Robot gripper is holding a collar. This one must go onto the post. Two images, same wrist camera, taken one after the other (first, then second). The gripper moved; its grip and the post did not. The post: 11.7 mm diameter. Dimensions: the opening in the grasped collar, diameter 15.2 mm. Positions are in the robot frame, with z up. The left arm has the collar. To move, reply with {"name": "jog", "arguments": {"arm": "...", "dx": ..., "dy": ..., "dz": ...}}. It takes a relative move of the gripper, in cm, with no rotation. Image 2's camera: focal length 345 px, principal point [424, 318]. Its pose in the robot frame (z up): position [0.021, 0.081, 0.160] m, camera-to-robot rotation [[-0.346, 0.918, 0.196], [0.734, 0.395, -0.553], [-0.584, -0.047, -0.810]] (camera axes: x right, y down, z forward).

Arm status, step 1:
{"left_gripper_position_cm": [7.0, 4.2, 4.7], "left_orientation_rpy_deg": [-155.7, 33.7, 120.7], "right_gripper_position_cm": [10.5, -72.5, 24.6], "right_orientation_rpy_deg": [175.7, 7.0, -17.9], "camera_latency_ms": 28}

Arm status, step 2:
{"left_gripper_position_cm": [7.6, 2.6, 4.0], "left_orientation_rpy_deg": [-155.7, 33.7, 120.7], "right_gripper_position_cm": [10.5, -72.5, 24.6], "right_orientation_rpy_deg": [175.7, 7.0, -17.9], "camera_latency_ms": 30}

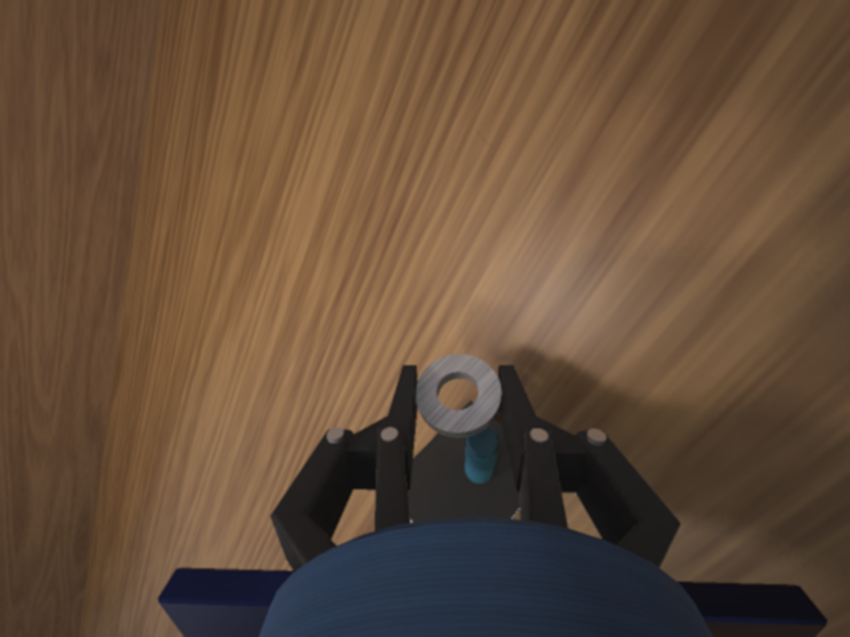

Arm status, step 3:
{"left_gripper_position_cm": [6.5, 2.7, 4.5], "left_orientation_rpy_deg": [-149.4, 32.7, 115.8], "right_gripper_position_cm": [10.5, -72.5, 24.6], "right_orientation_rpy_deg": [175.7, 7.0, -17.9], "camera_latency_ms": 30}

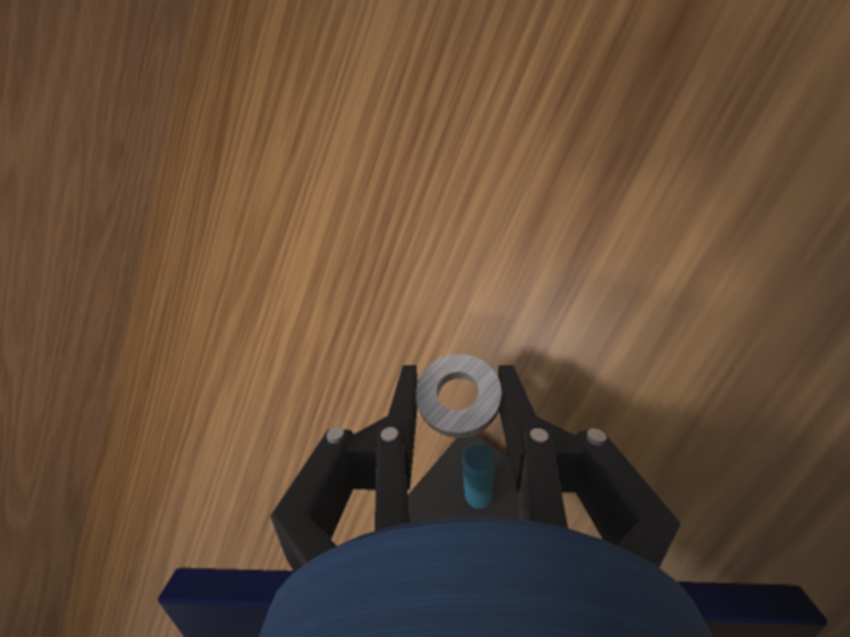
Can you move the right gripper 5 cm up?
{"name": "jog", "arguments": {"arm": "right", "dx": 0.0, "dy": 0.0, "dz": 5.0}}
